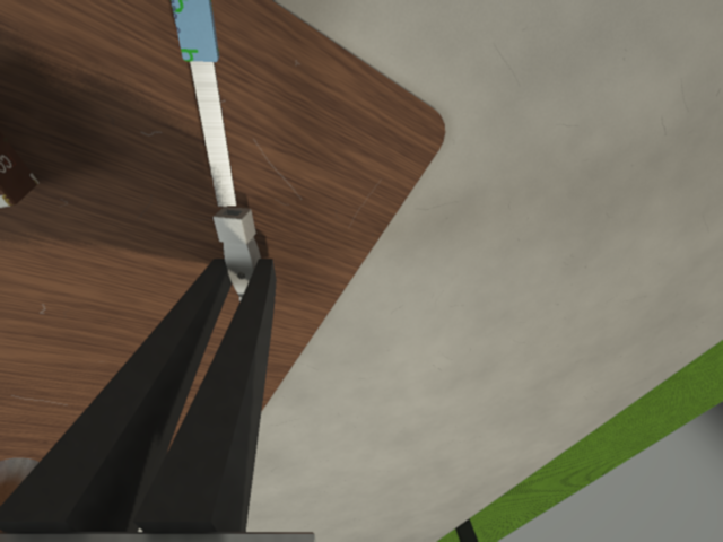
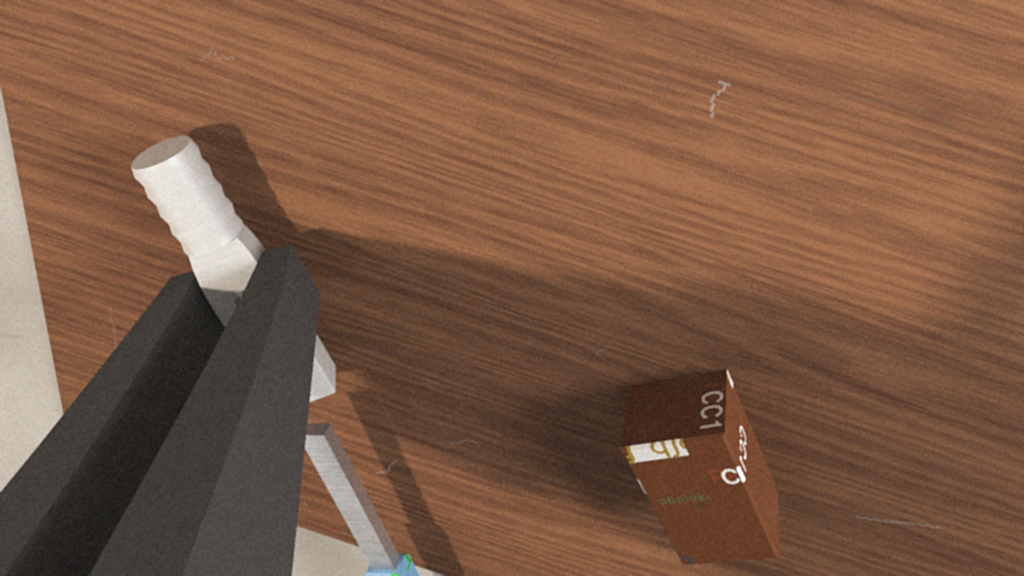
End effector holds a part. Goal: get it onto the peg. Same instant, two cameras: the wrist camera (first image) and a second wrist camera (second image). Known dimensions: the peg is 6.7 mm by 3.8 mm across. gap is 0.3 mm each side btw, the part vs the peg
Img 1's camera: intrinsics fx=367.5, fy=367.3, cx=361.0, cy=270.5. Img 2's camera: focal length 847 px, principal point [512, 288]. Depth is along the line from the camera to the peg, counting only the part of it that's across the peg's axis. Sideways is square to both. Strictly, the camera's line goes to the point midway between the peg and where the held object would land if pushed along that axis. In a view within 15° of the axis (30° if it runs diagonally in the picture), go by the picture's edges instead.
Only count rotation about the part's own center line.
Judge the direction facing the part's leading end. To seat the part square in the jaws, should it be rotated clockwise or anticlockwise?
Anticlockwise
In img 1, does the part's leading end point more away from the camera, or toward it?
Toward
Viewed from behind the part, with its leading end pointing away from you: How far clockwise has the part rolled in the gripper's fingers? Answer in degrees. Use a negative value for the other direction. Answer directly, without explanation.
-11
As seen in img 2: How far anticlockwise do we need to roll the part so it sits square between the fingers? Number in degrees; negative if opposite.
-11
